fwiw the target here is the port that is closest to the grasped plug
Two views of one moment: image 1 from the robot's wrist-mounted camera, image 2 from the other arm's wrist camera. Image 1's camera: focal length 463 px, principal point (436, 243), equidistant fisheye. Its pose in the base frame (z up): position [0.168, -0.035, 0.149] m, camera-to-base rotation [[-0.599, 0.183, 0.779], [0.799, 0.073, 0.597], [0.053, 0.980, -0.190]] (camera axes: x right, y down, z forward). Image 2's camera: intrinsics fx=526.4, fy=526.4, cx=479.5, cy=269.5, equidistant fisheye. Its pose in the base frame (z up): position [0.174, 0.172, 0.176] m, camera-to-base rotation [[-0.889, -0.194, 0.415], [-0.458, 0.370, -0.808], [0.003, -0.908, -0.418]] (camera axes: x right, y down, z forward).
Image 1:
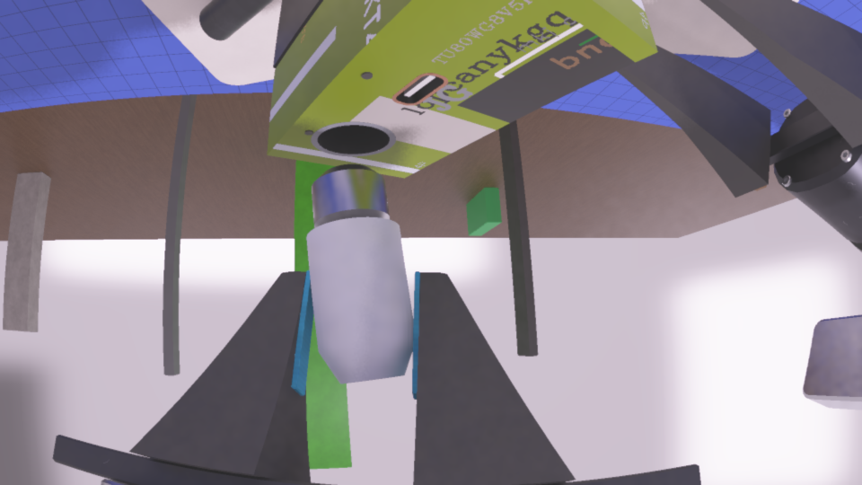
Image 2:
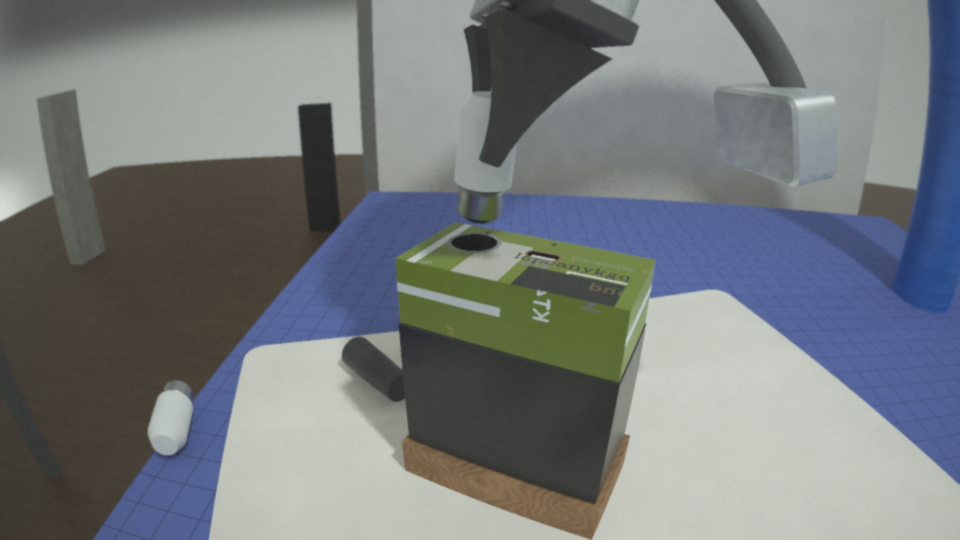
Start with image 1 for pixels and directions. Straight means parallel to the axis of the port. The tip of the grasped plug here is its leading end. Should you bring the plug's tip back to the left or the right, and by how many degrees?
The right, 5°
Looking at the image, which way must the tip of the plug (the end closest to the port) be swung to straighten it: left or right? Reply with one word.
right
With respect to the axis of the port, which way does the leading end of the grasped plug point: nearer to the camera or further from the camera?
Further
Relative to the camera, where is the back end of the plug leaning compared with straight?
Toward the camera
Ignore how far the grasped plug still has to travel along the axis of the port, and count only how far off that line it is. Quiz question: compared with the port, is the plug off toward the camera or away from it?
Toward it
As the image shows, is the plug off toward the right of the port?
No
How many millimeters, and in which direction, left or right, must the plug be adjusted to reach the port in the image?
1.4 mm, right
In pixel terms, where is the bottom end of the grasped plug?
(347, 175)
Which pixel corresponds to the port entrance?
(353, 140)
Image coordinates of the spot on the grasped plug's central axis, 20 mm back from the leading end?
(356, 260)
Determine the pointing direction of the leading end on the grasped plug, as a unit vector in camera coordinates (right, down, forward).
[-0.16, -0.95, 0.26]
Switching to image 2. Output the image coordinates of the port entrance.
(474, 242)
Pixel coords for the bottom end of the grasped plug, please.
(479, 216)
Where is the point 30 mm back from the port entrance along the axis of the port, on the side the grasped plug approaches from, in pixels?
(474, 163)
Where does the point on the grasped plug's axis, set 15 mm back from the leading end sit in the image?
(483, 178)
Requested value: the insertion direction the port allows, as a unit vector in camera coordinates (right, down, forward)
[0.00, 0.91, 0.42]
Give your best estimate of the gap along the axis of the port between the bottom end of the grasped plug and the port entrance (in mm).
9.5
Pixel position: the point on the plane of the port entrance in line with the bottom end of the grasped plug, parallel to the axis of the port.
(479, 240)
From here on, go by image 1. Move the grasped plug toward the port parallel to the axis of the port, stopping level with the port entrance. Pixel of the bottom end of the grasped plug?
(347, 137)
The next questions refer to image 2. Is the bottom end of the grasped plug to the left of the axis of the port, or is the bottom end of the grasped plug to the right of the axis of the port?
Right
